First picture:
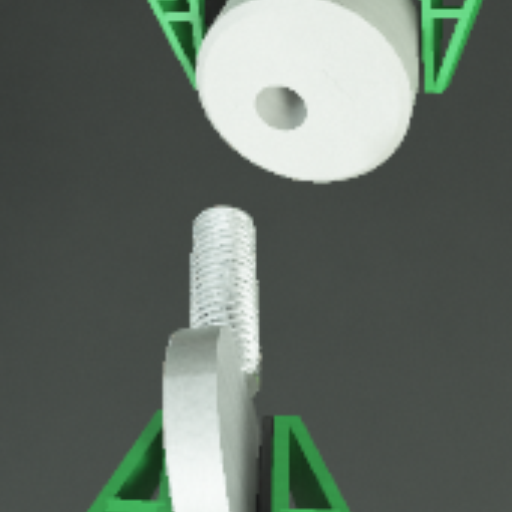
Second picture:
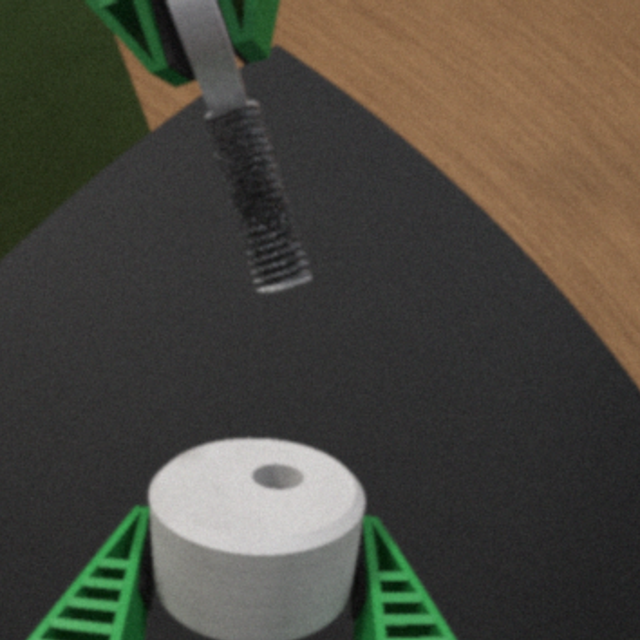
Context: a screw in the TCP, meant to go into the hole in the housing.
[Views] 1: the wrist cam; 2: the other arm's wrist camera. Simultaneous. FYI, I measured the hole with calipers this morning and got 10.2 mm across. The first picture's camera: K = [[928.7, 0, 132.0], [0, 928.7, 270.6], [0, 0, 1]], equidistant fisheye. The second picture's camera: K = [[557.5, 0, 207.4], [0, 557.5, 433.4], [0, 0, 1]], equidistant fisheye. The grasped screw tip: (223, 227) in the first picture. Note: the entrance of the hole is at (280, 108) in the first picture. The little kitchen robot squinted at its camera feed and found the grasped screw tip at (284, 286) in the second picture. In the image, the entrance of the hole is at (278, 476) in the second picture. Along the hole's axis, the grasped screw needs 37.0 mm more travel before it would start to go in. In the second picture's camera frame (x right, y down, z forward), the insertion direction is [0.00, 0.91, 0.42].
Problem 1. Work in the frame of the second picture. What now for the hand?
Tilt the screw's back end 18° right and 4° towards the camera, pivoting on its tip. Move the screw 2 mm away from the camera. Then push it straight in.
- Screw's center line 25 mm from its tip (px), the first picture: (224, 351)
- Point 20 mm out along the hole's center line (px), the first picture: (251, 171)
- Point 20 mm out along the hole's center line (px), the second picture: (283, 378)
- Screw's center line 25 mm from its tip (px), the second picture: (241, 144)
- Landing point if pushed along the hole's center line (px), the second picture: (276, 480)
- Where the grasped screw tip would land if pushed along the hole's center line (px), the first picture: (281, 100)
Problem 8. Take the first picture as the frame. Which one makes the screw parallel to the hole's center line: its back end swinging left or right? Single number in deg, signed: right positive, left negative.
-17
